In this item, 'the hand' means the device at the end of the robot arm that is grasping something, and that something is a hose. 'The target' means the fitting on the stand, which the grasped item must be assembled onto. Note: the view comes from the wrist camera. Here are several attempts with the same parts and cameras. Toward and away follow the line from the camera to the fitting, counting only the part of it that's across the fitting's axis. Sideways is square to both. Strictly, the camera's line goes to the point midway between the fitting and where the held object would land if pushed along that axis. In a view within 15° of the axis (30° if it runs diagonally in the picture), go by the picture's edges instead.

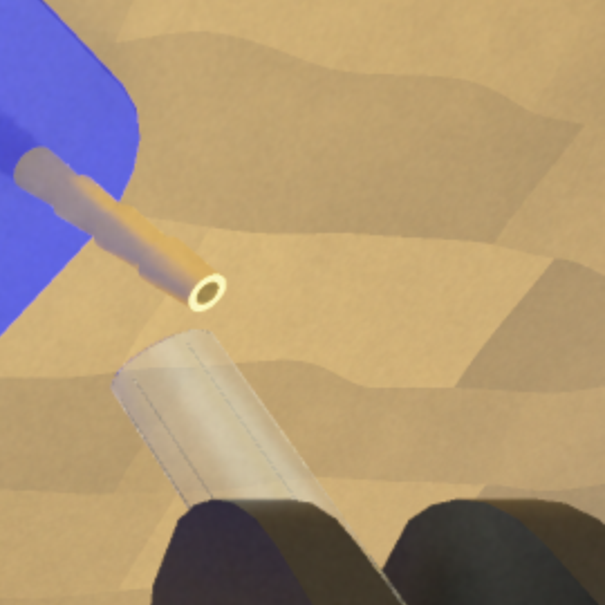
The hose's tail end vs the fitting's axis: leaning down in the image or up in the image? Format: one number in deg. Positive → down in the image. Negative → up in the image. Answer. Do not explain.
16
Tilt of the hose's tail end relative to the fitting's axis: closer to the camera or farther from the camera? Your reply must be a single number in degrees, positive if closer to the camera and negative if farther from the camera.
-14
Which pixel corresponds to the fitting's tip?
(207, 293)

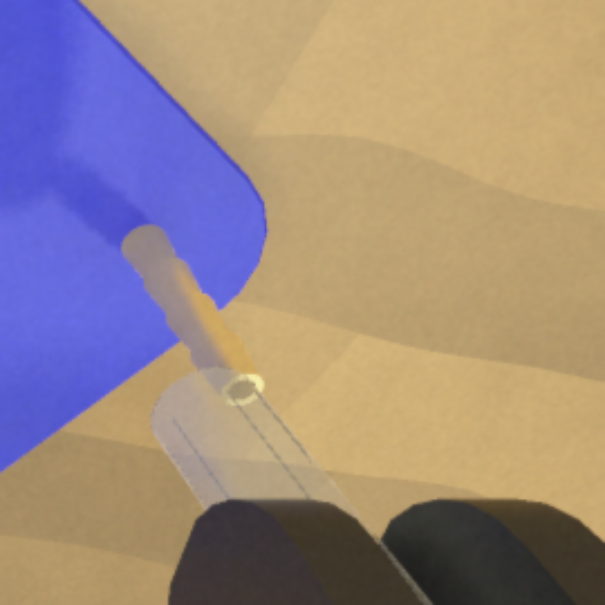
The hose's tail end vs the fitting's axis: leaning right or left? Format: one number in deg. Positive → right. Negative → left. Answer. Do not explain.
3
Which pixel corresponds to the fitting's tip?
(242, 390)

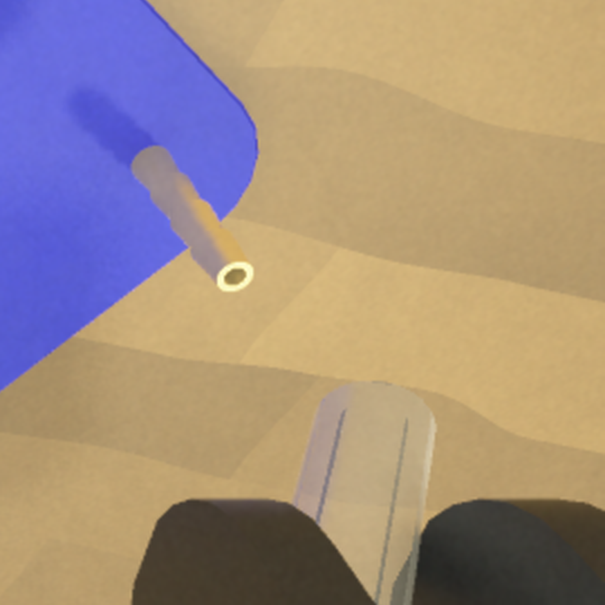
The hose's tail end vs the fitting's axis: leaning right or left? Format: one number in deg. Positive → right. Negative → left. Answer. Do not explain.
-22
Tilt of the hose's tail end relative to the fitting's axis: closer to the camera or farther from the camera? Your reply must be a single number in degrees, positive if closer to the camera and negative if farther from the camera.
23
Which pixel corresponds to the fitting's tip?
(235, 276)

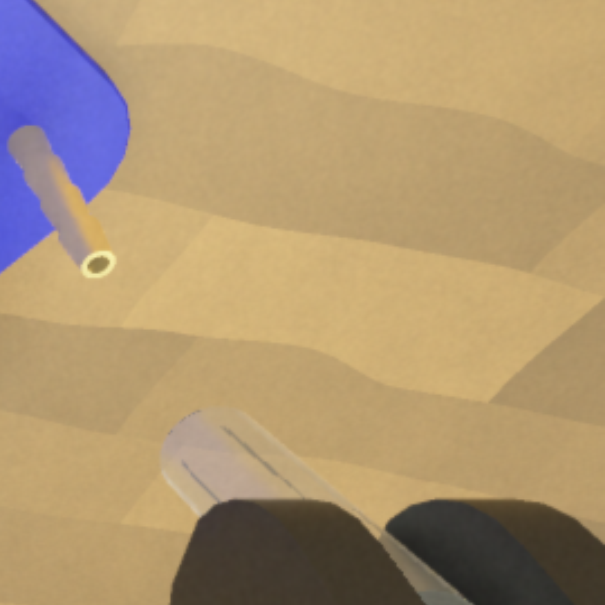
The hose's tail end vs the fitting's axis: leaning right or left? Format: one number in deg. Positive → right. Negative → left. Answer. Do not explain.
9
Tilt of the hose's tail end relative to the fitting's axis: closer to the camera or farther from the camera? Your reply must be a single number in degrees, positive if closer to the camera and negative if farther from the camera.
18
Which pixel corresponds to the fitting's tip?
(98, 264)
